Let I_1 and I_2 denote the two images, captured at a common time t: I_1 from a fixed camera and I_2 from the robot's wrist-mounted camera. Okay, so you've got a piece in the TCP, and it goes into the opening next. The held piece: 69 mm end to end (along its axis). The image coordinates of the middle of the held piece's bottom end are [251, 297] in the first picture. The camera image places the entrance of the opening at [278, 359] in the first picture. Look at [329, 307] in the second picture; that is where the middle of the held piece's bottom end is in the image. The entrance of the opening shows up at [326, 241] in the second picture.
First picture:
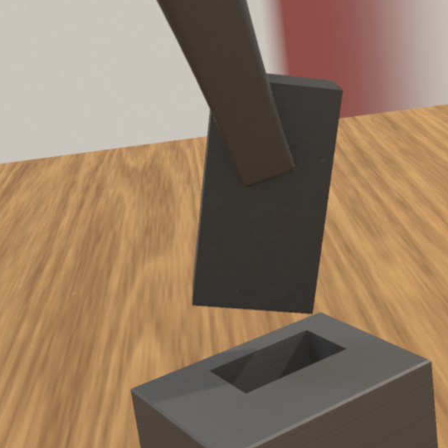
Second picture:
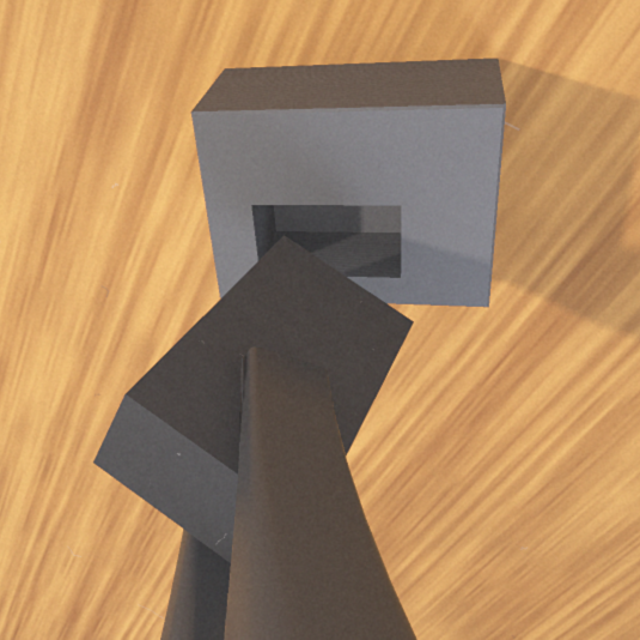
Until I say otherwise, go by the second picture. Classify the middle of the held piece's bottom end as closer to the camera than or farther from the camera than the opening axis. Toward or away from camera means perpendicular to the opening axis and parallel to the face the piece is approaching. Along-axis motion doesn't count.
farther
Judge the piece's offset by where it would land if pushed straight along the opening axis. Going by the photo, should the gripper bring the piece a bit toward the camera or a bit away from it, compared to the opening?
A bit toward the camera, 5.6 mm.
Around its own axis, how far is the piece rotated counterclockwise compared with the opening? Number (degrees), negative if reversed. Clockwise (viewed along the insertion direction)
-30
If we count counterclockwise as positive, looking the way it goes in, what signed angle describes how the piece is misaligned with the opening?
-30°
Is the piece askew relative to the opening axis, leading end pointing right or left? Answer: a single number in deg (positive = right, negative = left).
13
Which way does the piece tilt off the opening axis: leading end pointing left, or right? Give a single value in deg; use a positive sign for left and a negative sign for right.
-13
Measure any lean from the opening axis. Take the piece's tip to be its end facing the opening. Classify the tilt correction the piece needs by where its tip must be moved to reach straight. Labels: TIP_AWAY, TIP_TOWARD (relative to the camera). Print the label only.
TIP_TOWARD
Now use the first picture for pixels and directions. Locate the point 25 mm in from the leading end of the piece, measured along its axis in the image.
[260, 220]
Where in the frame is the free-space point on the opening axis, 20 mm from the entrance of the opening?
[271, 300]
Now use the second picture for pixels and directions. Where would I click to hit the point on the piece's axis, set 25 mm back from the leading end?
[291, 359]
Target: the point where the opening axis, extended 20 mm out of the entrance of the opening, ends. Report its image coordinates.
[315, 283]
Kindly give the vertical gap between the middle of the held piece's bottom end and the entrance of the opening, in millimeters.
20.1
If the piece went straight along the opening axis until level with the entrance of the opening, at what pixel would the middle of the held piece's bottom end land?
[339, 263]
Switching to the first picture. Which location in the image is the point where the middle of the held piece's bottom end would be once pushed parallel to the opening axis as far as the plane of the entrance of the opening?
[258, 356]
